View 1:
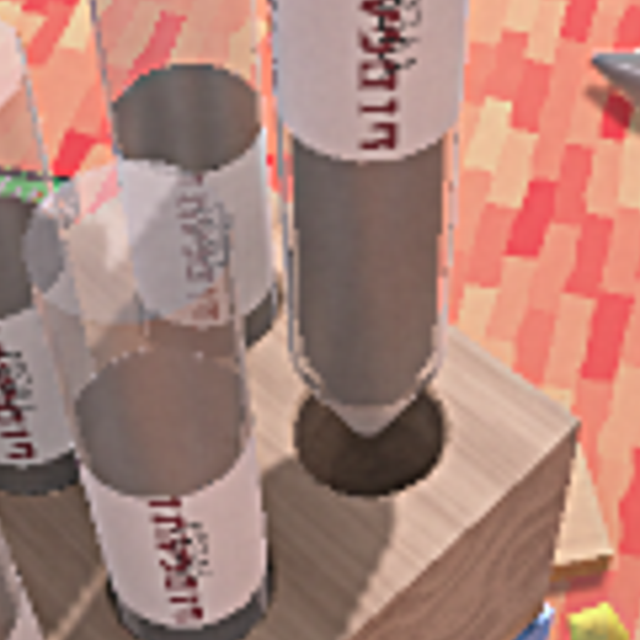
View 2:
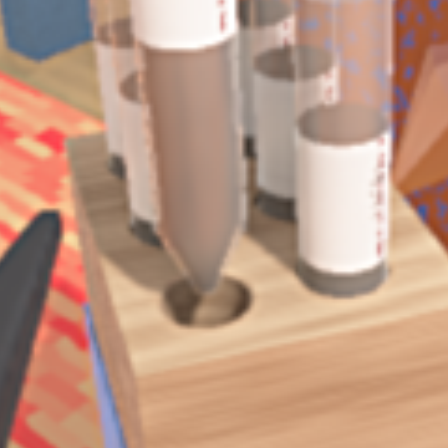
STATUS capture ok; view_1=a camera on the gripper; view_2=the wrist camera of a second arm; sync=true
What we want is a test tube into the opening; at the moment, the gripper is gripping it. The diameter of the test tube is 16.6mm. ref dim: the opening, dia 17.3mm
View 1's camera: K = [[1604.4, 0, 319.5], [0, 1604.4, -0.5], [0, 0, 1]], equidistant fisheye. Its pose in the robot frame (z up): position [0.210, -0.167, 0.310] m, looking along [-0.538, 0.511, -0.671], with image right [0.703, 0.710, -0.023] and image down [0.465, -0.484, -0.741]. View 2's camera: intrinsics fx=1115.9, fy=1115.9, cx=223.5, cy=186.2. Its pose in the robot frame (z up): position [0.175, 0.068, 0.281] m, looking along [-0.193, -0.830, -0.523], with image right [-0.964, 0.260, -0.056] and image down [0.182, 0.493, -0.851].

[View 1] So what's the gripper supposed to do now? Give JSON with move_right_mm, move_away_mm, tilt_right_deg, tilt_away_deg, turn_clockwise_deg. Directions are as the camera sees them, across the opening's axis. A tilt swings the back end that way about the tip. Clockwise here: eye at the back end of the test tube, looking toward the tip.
{"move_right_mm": 0.2, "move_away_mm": -0.2, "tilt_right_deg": 0, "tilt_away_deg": 0, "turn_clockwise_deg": 0}
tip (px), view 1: (367, 419)
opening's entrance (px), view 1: (369, 429)
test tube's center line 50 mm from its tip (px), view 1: (368, 112)
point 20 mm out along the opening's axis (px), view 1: (369, 326)
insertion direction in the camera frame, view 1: [0.02, 0.74, 0.67]
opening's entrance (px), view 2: (205, 297)
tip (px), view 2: (206, 288)
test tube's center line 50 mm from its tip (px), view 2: (186, 42)
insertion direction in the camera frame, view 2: [0.06, 0.85, 0.52]
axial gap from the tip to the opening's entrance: 0.20 cm
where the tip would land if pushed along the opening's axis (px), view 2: (207, 297)
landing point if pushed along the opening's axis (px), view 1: (367, 428)
